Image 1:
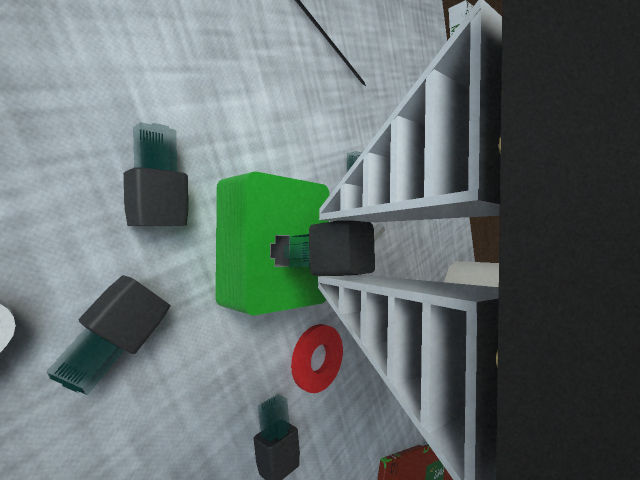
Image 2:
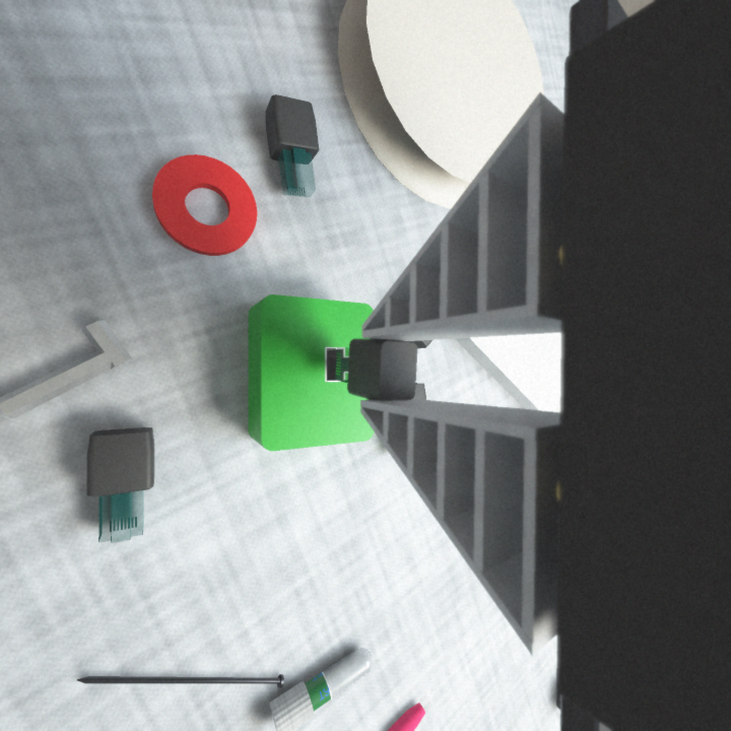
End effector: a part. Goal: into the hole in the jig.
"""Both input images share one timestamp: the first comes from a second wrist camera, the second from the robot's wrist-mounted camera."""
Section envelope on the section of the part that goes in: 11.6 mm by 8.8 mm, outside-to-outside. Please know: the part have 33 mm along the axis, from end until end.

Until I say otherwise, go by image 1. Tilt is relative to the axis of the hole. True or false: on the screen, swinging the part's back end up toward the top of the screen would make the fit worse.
True
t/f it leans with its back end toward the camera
true
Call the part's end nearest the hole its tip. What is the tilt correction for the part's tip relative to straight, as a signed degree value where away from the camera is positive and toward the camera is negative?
-2°
